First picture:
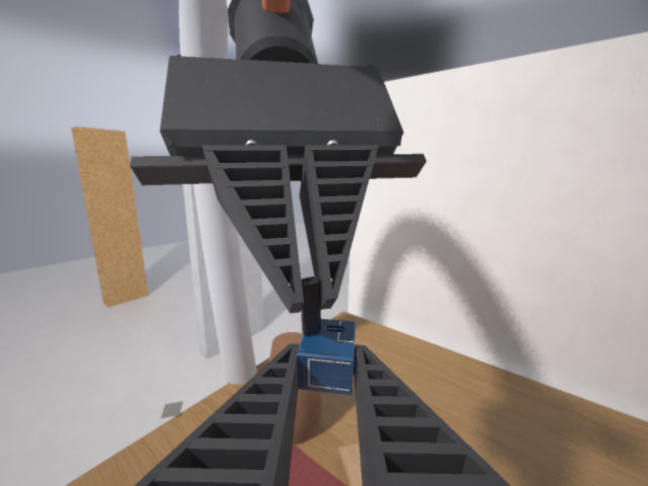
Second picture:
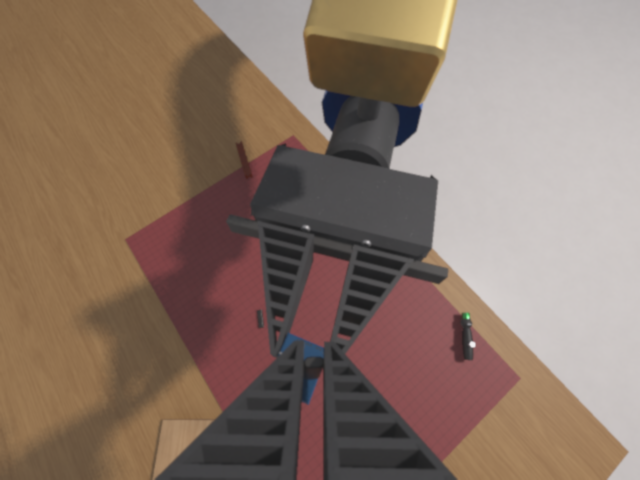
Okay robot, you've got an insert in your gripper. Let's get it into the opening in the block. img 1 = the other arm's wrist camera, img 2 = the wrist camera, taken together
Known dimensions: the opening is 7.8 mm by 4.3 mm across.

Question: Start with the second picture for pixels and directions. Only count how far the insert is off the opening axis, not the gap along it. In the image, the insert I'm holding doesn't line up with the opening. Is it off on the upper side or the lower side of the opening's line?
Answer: upper

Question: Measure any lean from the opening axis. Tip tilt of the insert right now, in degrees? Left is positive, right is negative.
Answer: +2.9°

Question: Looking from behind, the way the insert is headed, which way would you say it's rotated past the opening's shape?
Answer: Counterclockwise.

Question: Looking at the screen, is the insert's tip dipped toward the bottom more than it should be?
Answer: Yes

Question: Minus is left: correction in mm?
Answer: -10.0 mm
